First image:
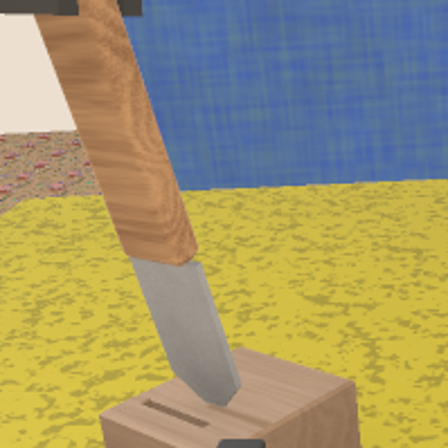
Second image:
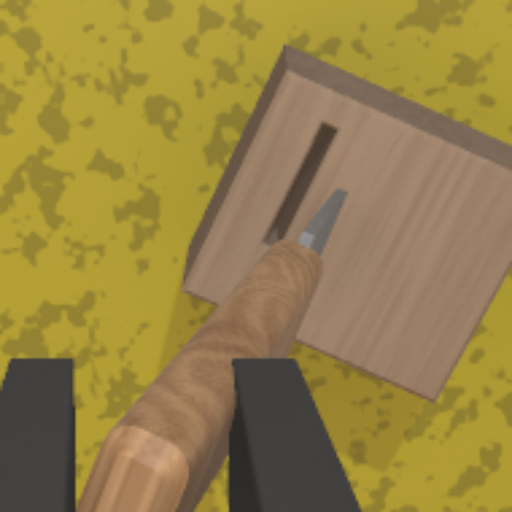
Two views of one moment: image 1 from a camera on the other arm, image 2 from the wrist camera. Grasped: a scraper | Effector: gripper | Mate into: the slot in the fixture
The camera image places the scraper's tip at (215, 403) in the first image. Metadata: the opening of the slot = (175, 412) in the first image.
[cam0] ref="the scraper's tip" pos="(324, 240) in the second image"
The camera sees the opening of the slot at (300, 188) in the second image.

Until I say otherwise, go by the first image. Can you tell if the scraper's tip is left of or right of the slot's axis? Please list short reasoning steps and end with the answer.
Leading end at (215, 403), slot at (175, 412)
Gap along the axis ≈ 1.0 mm
Pushed straight in, it lands at (216, 406)
Its miss has a component of 40.6 px right
Scale that way ≈ 4.1 px/mm
Offset = 40.6 / 4.1 = 9.9 mm
So: Right
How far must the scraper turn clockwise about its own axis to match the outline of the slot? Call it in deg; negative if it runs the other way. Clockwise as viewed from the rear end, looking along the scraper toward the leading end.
+4
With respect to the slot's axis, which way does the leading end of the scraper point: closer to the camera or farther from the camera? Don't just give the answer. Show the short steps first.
If it were straight, the scraper would be seen about 64° from end-on
It's seen about 57° from end-on
Its rear end leans 64 - 57 = 7° closer to the camera, so its leading end points farther from the camera
So: Farther
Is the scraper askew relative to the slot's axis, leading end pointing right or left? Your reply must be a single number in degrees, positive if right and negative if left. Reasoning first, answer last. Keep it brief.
Leading end at (215, 403)
50 mm back along its center line: (152, 226)
If it were straight, that would be at (188, 210)
The difference has a component of 37.7 px left
At about 4.53 px/mm, that's 37.7 / 4.53 = 8.3 mm
Its rear end leans asin(8.3 / 50) = 10° that way, so its leading end points right
So: +10
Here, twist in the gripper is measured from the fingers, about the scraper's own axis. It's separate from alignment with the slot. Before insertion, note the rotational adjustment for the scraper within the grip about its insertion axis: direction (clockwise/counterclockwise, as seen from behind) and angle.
Counterclockwise, 21°
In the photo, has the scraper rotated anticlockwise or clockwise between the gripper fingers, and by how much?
It has rotated 21° clockwise between the fingers.
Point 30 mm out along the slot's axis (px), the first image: (157, 300)
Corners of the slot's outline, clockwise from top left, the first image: (141, 403), (150, 398), (211, 422), (202, 426)
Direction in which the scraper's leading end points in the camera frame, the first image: [0.18, 0.82, 0.54]
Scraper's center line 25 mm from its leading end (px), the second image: (299, 274)
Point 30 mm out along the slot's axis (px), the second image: (304, 241)
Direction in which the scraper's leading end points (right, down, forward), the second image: [0.30, -0.20, 0.93]
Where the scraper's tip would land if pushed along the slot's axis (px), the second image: (324, 238)
